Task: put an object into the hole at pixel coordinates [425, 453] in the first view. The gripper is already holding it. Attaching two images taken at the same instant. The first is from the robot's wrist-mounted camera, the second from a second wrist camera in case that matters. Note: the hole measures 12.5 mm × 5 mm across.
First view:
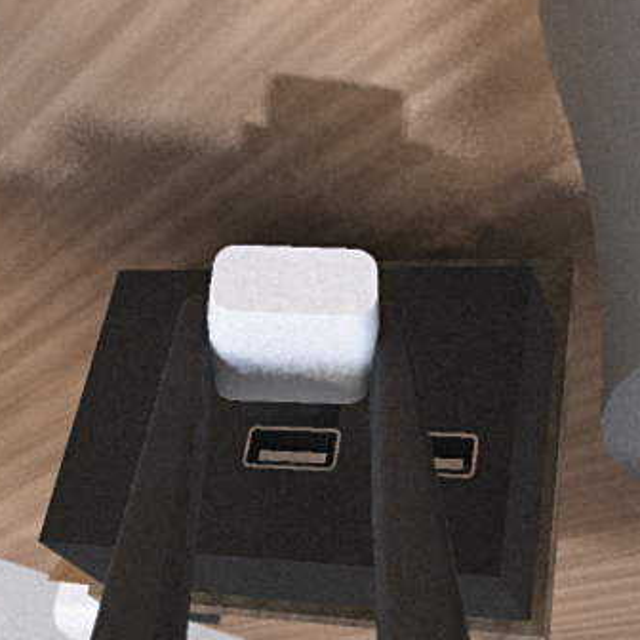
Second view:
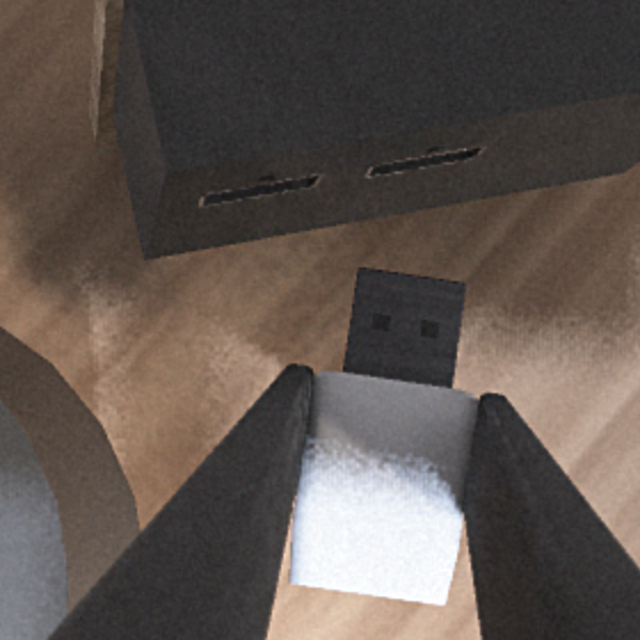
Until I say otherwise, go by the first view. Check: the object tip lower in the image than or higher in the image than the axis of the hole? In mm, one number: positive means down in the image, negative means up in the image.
-2.6

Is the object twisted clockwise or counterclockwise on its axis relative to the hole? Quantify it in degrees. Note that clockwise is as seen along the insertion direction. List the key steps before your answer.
Across its tip, its midline runs from (242, 408) to (338, 411)
Matched to the hole, that would run from (243, 401) to (337, 418)
So it's rolled about 9° counterclockwise
Answer: Counterclockwise, 9°

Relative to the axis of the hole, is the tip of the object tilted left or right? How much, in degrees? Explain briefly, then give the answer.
Tip at (290, 410)
30 mm back along its center line: (294, 301)
If it were straight, that would be at (194, 294)
The difference has a component of 94.9 px right
At about 8.9 px/mm, that's 94.9 / 8.9 = 10.7 mm
Its rear end leans asin(10.7 / 30) = 21° that way, so its tip points left
Answer: Left, 21°

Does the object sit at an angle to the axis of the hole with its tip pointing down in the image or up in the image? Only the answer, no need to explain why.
Up

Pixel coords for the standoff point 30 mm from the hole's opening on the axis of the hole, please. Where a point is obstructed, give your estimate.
(355, 349)

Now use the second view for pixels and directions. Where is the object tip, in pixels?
(411, 278)

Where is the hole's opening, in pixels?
(260, 190)

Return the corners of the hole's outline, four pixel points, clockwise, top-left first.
(205, 194), (319, 175), (312, 186), (201, 206)

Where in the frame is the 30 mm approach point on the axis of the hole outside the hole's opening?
(320, 461)

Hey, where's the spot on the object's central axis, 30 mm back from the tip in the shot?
(372, 549)

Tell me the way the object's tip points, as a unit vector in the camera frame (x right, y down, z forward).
[0.14, -0.98, 0.11]

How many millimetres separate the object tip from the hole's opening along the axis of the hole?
12.5 mm

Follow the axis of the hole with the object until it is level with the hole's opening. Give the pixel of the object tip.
(386, 168)

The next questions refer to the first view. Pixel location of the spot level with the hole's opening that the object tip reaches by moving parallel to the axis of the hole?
(322, 449)
